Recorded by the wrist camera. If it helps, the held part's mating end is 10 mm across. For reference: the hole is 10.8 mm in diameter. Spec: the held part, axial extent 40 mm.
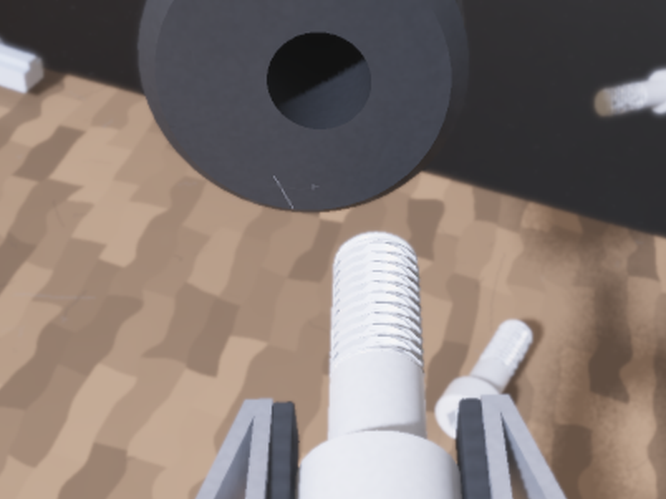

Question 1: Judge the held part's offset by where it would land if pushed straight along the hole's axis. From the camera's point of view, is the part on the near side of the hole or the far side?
The far side.
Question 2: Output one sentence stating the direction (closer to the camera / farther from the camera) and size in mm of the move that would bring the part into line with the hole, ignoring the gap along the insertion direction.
Move it 18.5 mm closer to the camera.
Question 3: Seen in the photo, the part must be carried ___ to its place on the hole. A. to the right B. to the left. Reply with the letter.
B
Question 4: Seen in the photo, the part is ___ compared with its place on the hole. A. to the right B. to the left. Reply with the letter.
A
